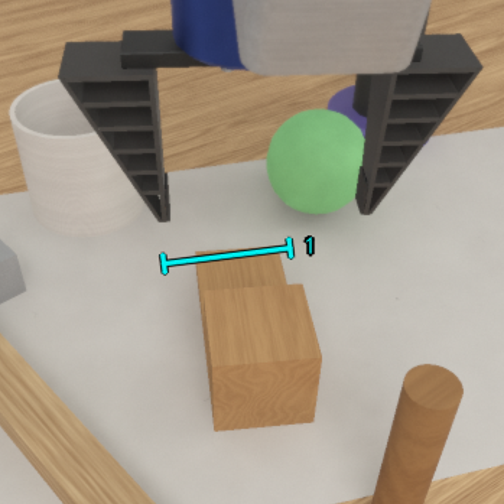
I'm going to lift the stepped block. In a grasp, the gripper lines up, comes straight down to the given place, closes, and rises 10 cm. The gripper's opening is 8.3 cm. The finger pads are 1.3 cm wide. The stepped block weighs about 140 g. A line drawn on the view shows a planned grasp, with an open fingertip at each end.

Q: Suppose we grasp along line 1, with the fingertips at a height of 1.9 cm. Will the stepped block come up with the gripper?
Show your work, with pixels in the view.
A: Open fingertips: (163, 263) and (290, 248)
Way in: clear.
Between the pads: nothing. They close 0.2 cm short of it.
Answer: No.
